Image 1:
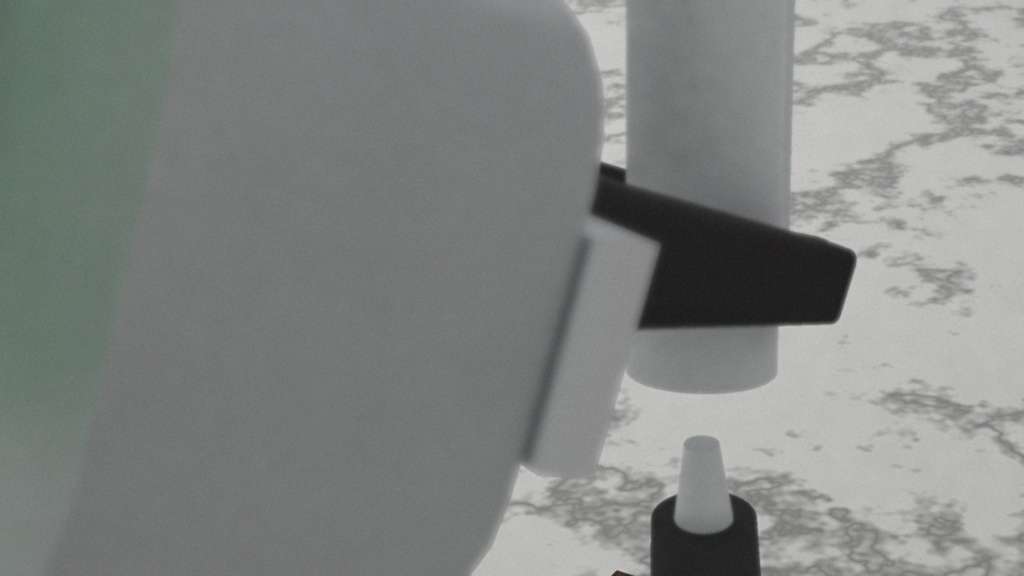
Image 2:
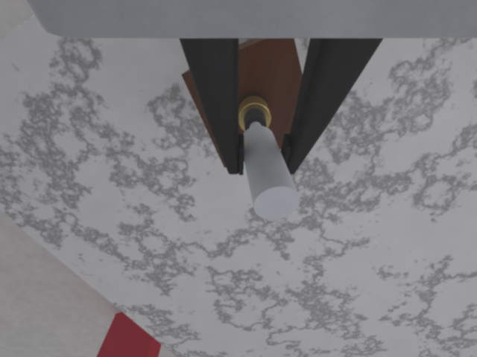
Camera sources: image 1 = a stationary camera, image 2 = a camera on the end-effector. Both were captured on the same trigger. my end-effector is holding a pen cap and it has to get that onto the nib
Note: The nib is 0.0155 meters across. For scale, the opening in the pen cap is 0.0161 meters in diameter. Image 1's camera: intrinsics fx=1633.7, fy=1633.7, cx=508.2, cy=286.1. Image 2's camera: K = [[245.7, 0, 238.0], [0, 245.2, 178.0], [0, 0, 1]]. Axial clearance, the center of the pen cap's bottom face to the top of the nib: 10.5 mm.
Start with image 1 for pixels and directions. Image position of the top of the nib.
(701, 444)
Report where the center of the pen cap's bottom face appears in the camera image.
(701, 372)
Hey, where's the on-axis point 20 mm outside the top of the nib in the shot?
(697, 304)
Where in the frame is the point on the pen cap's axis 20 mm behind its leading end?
(703, 218)
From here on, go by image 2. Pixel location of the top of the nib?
(256, 133)
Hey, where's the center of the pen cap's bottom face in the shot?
(257, 140)
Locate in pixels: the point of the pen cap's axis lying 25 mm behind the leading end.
(265, 167)
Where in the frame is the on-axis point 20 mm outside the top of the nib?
(258, 147)
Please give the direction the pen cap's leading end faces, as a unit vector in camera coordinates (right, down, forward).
[-0.10, -0.63, 0.77]
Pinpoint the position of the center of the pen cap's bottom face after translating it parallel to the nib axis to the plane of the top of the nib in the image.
(256, 134)
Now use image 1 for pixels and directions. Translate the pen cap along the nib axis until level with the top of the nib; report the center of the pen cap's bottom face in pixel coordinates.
(703, 443)
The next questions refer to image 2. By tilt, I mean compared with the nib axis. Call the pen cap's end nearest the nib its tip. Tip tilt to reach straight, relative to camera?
9° away from the camera.
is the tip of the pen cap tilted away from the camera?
no
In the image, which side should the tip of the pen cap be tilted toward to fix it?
Right
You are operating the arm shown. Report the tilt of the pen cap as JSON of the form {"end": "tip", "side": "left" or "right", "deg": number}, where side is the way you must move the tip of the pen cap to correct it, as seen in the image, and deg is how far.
{"end": "tip", "side": "right", "deg": 5}
